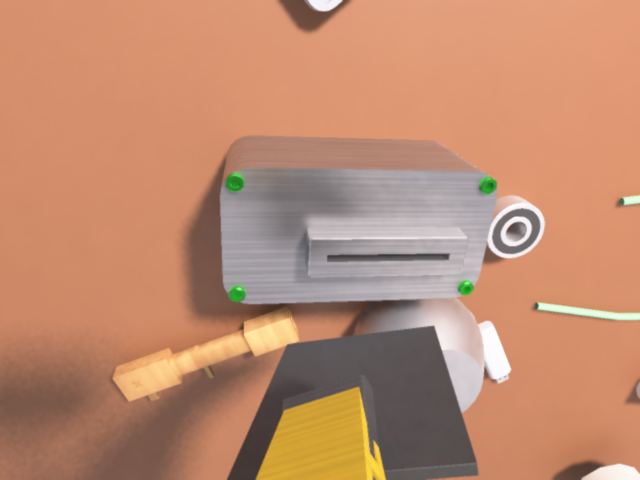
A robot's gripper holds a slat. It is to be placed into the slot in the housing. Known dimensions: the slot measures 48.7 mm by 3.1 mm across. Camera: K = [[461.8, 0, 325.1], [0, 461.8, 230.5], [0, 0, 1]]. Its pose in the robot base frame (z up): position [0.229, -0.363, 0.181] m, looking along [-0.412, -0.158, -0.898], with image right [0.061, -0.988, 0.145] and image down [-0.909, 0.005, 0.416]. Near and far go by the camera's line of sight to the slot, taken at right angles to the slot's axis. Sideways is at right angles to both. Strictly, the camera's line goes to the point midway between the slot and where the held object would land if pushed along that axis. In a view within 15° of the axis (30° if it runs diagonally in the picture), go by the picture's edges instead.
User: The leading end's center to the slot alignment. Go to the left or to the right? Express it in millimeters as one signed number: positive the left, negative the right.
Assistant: -21.3
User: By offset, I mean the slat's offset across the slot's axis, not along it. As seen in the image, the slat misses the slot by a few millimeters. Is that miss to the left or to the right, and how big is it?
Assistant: To the left, 21.3 mm
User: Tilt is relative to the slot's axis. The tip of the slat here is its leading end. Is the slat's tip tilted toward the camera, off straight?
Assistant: No.
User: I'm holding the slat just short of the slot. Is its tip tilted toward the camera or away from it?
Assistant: Away from the camera.
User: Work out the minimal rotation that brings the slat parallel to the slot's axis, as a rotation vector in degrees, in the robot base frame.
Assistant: [15, -13, 0]
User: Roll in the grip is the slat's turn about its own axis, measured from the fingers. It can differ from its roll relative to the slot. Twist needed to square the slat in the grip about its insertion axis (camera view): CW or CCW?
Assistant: CCW
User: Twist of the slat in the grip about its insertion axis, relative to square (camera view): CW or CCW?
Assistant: CW
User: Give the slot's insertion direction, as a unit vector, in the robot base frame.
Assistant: [0.00, 0.00, -1.00]
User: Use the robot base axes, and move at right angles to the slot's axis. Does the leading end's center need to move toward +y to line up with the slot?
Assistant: No
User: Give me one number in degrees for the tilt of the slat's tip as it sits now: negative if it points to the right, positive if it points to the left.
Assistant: -8°
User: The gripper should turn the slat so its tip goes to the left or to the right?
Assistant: So the tip goes to the left.
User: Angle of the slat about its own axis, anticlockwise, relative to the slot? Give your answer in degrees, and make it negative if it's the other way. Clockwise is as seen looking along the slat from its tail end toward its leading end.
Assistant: 14
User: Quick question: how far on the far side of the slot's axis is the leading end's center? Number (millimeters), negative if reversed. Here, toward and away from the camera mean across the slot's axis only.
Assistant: 2.8
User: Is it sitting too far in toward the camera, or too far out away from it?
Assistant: Too far out away from it
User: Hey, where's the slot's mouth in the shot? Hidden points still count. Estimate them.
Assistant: (389,257)
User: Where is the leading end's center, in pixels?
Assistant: (359,338)
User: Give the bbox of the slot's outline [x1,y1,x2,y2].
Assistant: [326, 253, 450, 262]
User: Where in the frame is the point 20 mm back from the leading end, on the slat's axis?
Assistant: (357,367)
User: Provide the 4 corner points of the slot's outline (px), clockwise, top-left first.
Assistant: (327,254), (450,253), (448,260), (326,262)
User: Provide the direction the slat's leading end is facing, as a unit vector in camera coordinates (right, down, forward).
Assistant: [0.11, -0.19, 0.98]
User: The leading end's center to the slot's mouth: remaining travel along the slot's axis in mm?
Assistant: 33.0 mm
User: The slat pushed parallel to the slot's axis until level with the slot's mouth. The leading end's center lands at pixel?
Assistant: (341,285)
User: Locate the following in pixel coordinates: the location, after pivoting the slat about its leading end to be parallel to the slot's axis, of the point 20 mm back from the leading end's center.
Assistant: (374,382)
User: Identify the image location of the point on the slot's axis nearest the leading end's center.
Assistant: (417,305)
